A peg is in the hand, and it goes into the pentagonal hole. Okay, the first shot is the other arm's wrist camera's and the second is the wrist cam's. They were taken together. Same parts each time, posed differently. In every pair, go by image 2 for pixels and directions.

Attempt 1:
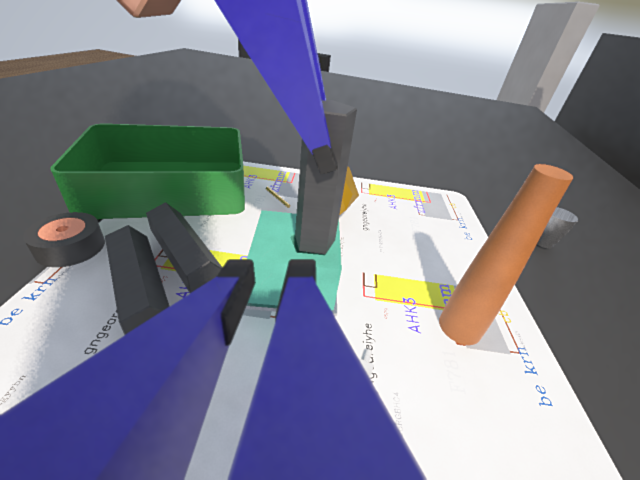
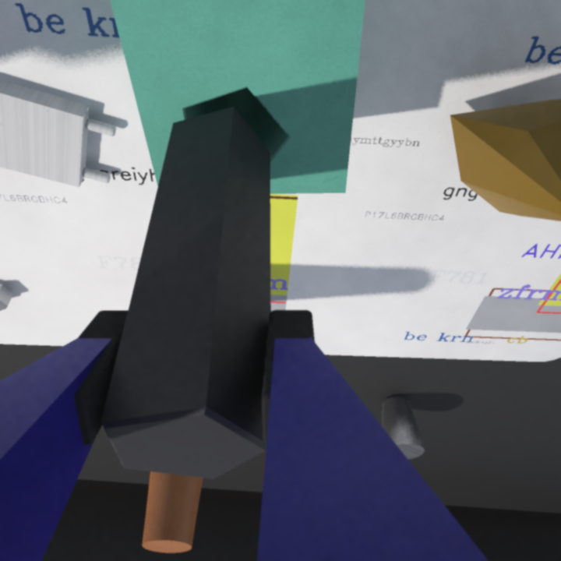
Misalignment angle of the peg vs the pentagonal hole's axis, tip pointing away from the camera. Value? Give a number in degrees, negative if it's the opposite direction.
0
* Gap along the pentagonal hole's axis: 3 mm

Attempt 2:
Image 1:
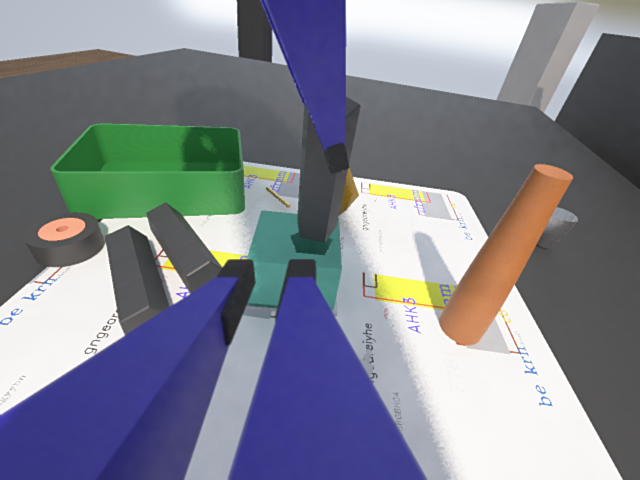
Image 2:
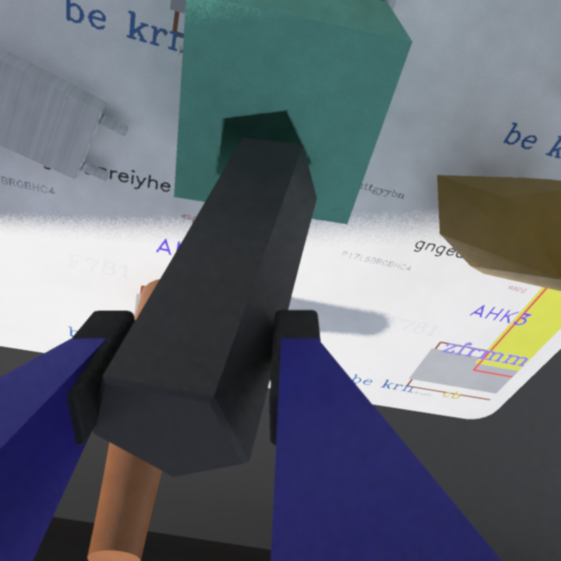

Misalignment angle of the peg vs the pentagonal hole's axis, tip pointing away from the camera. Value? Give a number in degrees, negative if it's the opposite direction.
2
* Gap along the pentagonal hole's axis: 9 mm
